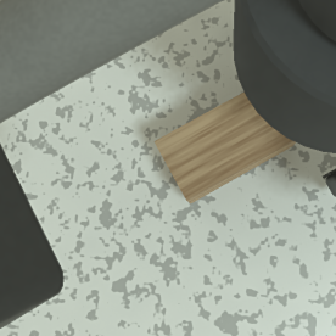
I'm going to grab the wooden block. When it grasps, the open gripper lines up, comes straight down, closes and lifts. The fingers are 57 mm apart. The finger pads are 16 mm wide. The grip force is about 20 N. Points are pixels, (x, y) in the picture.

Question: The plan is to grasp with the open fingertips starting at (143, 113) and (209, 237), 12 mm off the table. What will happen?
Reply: It's held firmly, and lifts cleanly.
